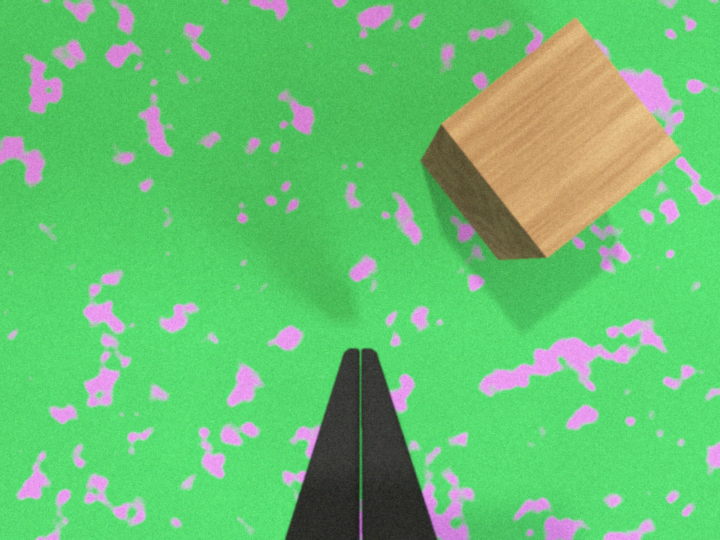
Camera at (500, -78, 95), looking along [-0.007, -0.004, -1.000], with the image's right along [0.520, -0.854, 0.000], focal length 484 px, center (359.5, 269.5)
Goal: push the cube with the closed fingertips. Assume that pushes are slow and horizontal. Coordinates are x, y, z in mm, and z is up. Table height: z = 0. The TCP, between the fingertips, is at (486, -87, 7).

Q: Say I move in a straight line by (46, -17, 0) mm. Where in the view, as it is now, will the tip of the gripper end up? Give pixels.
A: (575, 186)

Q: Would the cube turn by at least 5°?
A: Yes.

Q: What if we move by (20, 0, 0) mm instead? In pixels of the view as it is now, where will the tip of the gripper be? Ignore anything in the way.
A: (417, 261)
